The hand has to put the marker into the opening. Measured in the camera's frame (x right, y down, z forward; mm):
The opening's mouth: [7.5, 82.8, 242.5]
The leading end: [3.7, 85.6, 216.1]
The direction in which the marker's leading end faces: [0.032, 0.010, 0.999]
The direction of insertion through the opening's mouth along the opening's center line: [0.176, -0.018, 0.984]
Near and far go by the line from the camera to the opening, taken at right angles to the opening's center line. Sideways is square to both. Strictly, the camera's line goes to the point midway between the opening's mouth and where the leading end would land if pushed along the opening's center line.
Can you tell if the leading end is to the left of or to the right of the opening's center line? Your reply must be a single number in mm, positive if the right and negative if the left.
1.7

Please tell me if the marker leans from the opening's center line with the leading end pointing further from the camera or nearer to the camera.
Further

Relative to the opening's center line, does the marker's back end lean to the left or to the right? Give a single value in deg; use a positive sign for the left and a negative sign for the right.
-7

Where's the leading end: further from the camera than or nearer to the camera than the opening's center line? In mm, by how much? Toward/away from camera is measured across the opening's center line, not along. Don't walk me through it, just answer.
1.8 mm further
